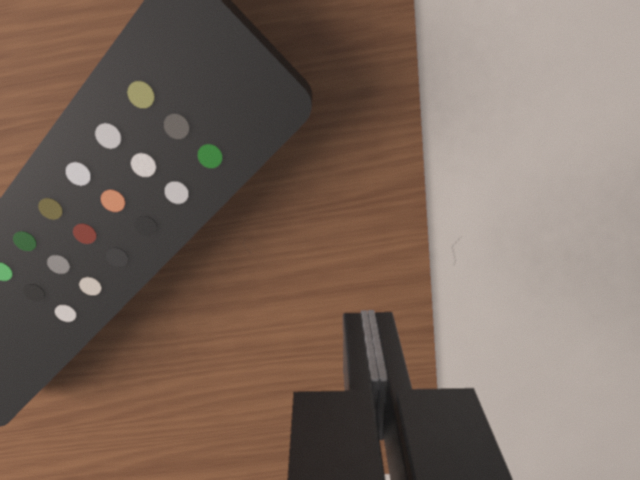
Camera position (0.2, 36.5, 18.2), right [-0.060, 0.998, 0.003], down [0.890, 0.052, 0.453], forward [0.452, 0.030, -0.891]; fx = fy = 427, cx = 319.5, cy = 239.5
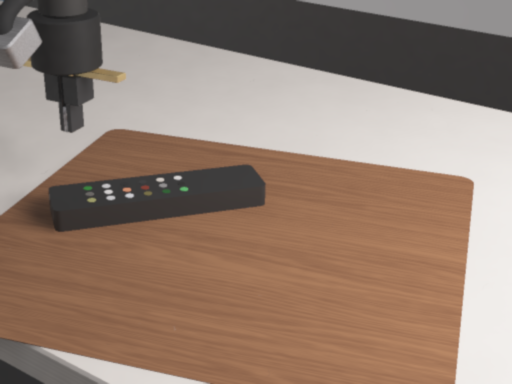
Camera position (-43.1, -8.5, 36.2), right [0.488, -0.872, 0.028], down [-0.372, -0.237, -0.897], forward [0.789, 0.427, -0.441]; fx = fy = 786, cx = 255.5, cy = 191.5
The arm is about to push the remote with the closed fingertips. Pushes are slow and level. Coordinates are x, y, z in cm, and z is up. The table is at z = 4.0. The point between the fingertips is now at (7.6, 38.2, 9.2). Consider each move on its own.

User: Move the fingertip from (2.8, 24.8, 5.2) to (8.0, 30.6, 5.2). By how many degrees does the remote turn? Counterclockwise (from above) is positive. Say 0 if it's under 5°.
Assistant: -28

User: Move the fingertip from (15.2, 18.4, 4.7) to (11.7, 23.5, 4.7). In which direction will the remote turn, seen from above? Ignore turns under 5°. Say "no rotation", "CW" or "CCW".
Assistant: no rotation

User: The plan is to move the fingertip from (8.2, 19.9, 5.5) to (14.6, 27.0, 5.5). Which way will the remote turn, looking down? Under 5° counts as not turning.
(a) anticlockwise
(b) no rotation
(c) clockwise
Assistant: a

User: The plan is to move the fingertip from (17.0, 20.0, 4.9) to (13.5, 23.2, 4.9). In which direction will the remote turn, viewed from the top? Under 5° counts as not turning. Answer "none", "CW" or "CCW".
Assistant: none

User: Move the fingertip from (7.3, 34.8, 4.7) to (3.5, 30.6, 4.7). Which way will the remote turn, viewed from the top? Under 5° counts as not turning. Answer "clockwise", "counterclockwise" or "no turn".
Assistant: counterclockwise

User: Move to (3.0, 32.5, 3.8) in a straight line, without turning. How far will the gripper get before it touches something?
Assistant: About 5.5 cm

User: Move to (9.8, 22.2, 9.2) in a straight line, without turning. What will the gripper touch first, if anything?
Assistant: Nothing

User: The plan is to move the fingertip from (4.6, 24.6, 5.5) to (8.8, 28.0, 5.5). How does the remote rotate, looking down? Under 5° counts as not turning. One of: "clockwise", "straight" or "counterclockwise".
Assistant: counterclockwise
